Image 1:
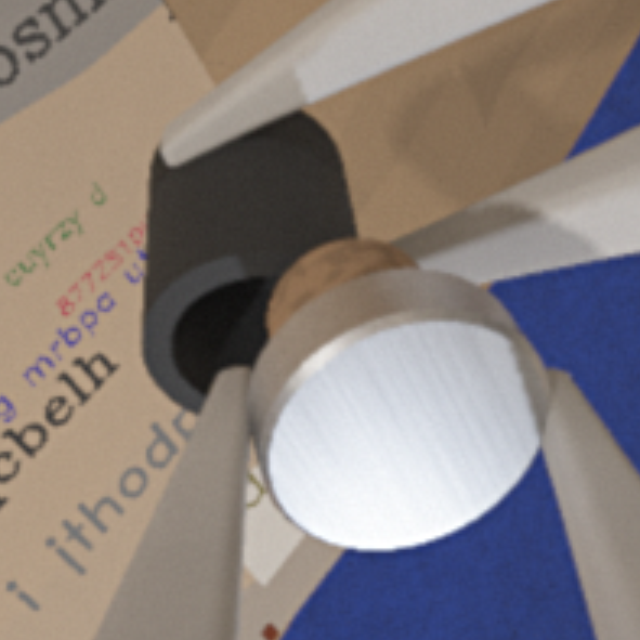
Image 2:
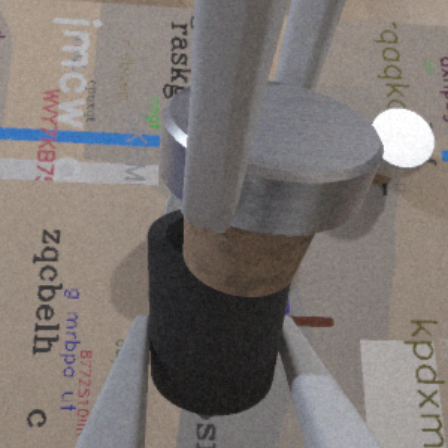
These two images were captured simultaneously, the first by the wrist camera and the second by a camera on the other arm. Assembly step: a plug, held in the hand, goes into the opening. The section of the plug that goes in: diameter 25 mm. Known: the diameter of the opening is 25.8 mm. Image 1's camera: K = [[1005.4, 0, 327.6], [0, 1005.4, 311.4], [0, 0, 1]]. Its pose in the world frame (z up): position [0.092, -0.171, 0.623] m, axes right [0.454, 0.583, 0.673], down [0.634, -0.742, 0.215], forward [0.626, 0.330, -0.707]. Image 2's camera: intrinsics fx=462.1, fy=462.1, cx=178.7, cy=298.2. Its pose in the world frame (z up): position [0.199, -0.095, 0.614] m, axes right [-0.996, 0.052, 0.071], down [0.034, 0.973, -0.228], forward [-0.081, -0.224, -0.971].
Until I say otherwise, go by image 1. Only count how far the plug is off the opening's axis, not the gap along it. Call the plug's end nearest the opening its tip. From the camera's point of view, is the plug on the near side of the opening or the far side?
The near side.
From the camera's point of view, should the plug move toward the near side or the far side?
Toward the far side.
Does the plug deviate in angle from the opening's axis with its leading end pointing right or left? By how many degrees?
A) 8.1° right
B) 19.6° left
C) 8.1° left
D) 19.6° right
C
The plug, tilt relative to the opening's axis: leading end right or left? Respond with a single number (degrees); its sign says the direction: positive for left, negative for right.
8.1
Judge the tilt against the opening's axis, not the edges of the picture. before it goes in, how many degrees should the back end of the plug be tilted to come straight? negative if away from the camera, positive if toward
-7.6°
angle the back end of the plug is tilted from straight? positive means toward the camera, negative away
+7.6°
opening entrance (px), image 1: [261, 345]
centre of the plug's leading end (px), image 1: [349, 311]
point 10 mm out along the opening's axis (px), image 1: [265, 396]
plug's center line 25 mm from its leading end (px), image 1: [402, 424]
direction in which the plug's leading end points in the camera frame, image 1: [-0.23, -0.53, 0.81]
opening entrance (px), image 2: [221, 235]
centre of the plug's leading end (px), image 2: [239, 257]
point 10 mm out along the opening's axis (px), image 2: [225, 193]
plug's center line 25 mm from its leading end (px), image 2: [268, 138]
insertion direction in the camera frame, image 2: [-0.02, 0.82, 0.57]
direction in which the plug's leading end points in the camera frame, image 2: [-0.10, 0.71, 0.70]
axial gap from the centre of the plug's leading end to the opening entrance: 2.3 mm
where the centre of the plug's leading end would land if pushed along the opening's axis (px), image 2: [238, 267]
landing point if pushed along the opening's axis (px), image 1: [347, 300]
